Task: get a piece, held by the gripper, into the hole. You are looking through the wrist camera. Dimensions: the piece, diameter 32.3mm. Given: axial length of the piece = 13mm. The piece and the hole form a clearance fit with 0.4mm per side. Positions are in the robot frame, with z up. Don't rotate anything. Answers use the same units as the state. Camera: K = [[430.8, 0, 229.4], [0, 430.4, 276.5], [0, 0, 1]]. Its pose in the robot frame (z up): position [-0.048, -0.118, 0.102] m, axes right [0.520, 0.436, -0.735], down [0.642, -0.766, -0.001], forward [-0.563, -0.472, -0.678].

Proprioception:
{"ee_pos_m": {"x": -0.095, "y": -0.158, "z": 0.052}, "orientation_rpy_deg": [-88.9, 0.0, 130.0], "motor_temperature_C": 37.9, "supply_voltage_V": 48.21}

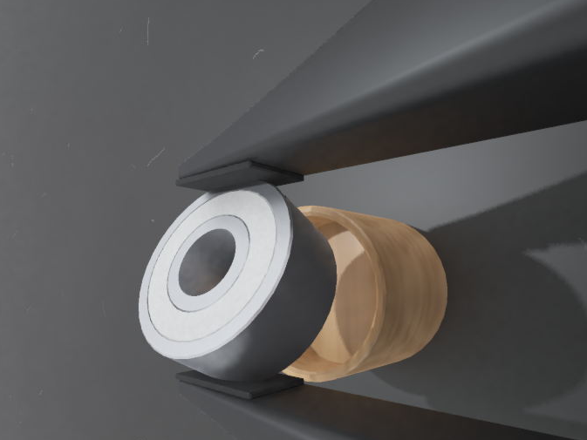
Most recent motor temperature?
37.9 C
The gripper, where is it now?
{"x": -0.095, "y": -0.158, "z": 0.052}
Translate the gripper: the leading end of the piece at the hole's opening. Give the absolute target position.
{"x": -0.097, "y": -0.160, "z": 0.034}
